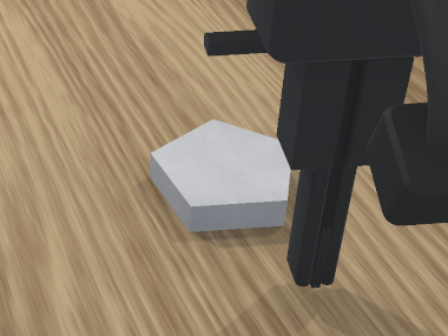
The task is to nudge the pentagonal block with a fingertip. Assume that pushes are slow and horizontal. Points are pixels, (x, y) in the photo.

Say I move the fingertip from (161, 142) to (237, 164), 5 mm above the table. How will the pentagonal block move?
It slides, and turns clockwise by about 30° (seen from above).
